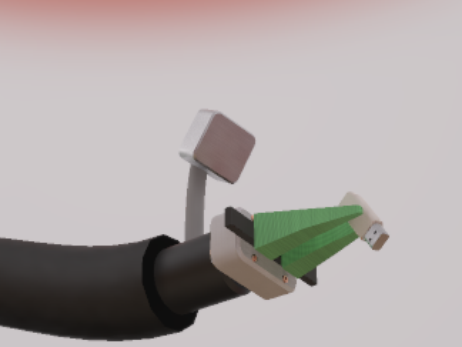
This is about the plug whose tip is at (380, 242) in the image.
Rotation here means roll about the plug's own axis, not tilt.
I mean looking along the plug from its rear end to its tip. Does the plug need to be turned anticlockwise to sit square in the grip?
Yes
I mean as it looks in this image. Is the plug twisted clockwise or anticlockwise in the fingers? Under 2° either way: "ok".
Anticlockwise
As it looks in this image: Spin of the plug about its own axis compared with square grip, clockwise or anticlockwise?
Anticlockwise
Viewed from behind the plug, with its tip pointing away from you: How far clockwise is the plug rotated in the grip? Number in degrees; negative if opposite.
16
